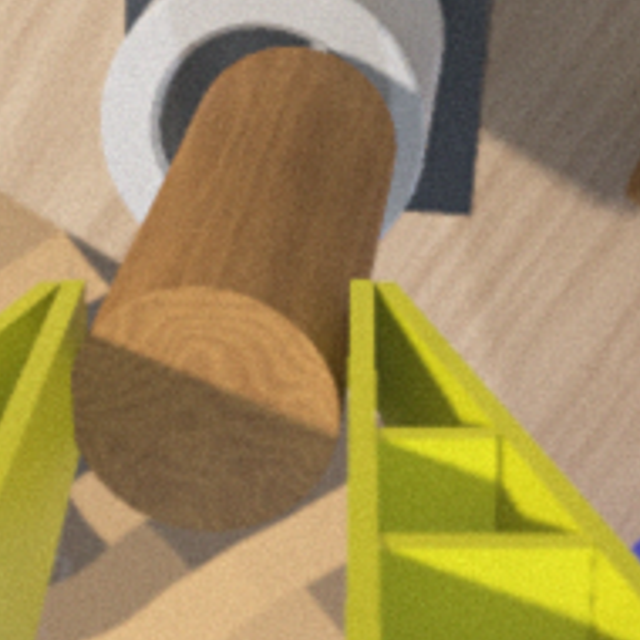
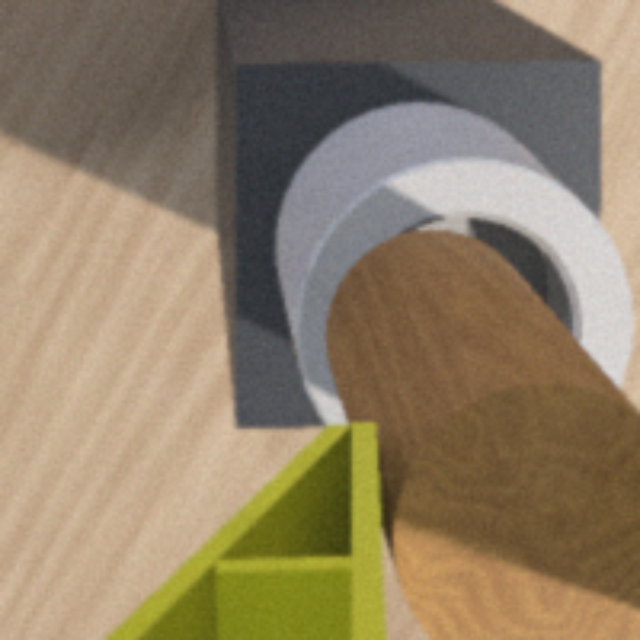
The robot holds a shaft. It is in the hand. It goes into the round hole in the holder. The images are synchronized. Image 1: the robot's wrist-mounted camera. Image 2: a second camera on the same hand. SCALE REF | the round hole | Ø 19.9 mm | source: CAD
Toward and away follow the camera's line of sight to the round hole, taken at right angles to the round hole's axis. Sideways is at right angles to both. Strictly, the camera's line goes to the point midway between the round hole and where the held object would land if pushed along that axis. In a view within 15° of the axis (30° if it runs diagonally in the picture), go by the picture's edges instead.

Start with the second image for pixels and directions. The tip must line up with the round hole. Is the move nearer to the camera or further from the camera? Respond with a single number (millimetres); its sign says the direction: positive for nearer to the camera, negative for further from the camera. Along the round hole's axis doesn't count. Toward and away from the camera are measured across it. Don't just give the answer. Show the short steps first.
The second image: tip at (431, 335), round hole at (465, 328)
The first image: tip at (295, 143), round hole at (261, 131)
Let g be the gap along the axis, d the offset away from the second image's camera, and s the offset to the right in the second image
s ≈ -3.1 mm
In the second image it looks -0.9 mm out along the axis: 0.29 g + 0.96 d + 0.03 s = -0.9
In the first image it looks -0.2 mm out along the axis: 0.34 g - 0.63 d + 0.7 s = -0.2
Solving: g = 2.7 mm, d = -1.7 mm
Answer: -1.7
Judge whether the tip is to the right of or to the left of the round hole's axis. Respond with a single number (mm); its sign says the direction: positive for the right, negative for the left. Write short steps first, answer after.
Tip at (431, 335), round hole at (465, 328)
Gap along the axis ≈ 2.6 mm
Pushed straight in, it lands at (427, 327)
Its miss has a component of 33.8 px to the left
Scale that way ≈ 11.08 px/mm
Offset = 33.8 / 11.08 = 3.1 mm
Answer: -3.1
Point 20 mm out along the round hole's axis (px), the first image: (230, 204)
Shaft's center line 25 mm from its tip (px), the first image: (258, 250)
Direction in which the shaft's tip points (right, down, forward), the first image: [0.09, -0.37, 0.92]
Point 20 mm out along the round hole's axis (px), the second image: (502, 393)
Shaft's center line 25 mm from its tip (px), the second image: (474, 411)
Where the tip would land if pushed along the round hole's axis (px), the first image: (298, 135)
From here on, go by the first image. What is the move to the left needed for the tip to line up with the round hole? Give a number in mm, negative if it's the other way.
+3.3
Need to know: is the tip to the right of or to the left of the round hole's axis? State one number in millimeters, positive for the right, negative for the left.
+3.3
